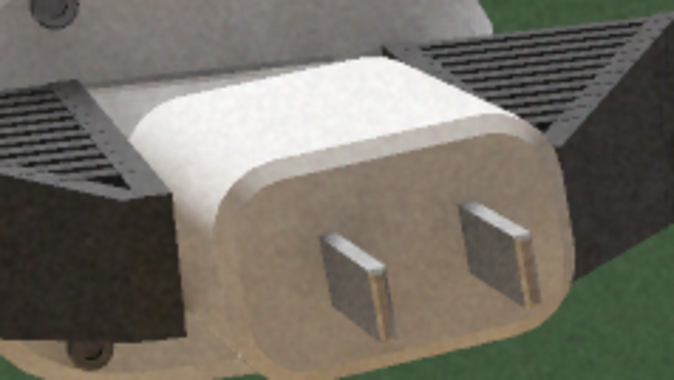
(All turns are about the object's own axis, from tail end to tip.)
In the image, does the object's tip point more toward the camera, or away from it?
Toward
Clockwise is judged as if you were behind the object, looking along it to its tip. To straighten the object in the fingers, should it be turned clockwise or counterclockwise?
Counterclockwise
